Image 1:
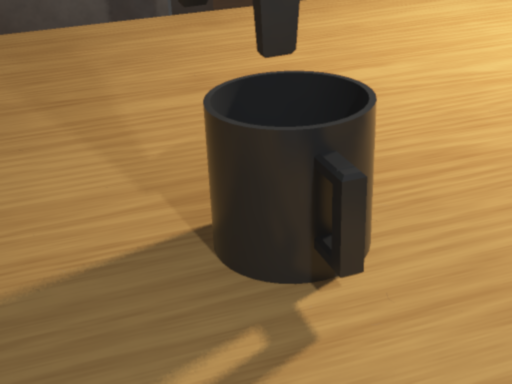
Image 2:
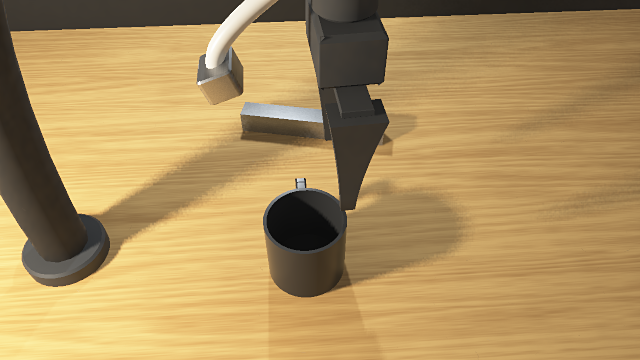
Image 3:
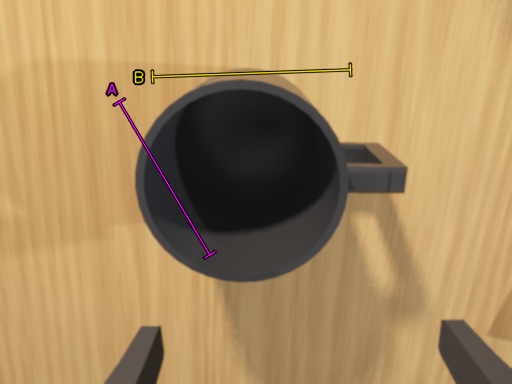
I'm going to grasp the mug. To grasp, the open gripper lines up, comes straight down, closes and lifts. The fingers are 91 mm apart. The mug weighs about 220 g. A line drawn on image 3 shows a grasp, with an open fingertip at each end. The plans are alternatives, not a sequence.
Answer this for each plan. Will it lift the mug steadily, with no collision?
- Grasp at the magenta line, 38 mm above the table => No.
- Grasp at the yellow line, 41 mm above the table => No.
